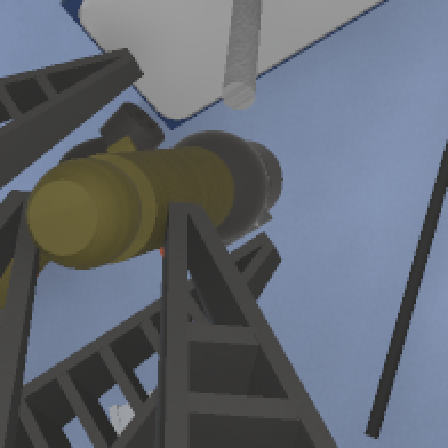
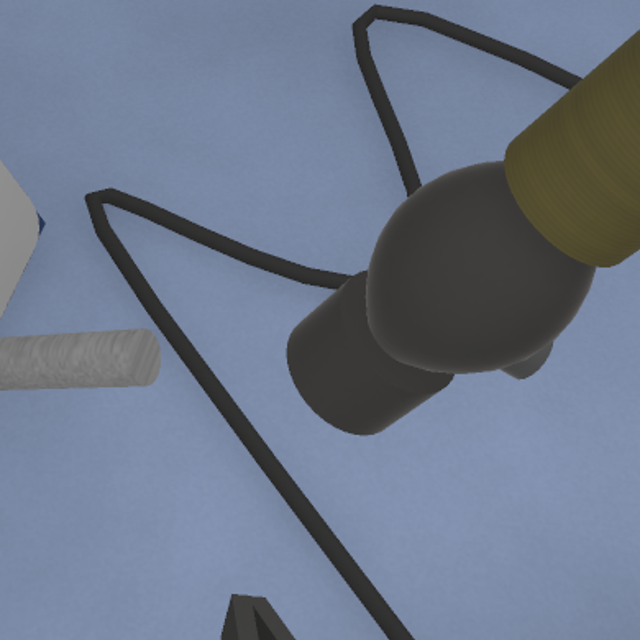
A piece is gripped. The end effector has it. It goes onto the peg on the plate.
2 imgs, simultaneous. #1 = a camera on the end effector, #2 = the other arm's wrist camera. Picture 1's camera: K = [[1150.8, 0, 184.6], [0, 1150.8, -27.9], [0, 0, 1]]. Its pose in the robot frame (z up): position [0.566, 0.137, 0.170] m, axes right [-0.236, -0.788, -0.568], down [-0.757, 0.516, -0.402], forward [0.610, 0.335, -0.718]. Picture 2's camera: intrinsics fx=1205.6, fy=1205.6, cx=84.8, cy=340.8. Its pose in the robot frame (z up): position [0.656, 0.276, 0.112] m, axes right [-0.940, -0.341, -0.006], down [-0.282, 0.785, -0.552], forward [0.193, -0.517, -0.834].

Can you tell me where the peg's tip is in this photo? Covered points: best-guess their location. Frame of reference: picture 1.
[238, 96]
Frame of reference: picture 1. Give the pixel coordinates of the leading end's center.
[245, 179]
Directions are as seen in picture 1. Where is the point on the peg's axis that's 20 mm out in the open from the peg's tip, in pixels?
[232, 161]
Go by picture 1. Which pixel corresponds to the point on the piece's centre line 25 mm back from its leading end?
[201, 188]
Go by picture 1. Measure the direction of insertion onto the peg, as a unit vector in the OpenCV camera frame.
[0.09, -0.44, 0.89]
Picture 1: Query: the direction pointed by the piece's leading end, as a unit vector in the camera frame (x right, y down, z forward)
[0.31, 0.12, 0.94]
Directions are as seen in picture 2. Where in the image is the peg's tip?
[145, 357]
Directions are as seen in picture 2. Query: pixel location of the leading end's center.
[341, 375]
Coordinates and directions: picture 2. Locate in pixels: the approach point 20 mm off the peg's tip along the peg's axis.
[323, 349]
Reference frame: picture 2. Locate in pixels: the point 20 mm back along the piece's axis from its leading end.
[485, 263]
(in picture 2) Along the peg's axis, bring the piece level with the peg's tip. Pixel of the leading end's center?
[162, 381]
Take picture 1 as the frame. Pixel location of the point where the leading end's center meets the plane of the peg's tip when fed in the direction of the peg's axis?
[250, 111]
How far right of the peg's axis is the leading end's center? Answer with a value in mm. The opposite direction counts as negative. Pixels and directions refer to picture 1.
2
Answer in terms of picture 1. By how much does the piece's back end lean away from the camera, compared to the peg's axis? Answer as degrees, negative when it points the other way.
-32
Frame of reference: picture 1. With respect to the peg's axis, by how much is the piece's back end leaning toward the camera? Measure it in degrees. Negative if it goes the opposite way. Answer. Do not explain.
32
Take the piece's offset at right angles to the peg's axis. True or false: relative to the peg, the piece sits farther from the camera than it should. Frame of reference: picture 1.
True
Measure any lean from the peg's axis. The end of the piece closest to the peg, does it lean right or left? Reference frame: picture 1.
It leans right.
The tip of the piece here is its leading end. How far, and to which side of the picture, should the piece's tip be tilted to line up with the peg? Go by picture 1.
15° to the left
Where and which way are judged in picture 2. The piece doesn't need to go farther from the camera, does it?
No, it doesn't.
